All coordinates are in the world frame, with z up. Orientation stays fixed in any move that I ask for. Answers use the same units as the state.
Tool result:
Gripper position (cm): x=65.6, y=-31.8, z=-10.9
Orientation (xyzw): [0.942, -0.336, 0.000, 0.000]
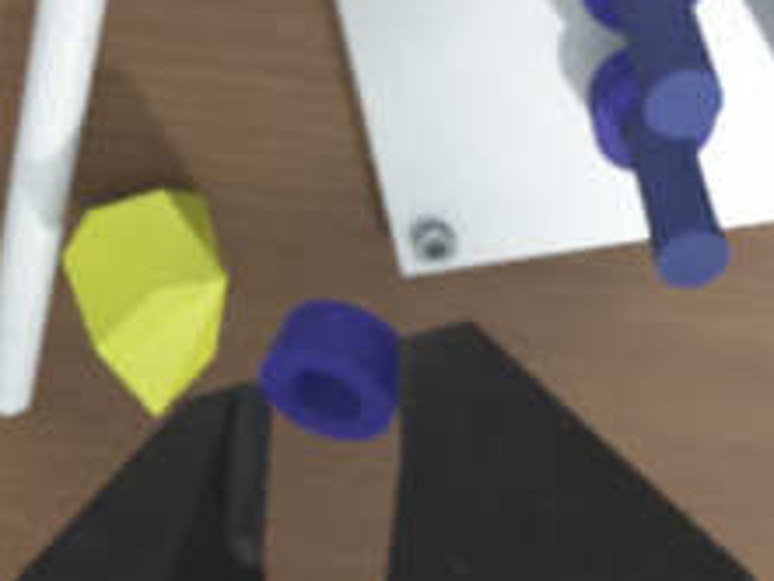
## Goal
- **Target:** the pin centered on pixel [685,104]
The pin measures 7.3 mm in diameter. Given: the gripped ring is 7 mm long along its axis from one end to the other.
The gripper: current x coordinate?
65.6 cm

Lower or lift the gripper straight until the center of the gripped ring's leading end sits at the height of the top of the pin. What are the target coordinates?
x=65.6, y=-31.8, z=-11.4

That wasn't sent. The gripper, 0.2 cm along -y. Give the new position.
x=65.6, y=-32.0, z=-10.9
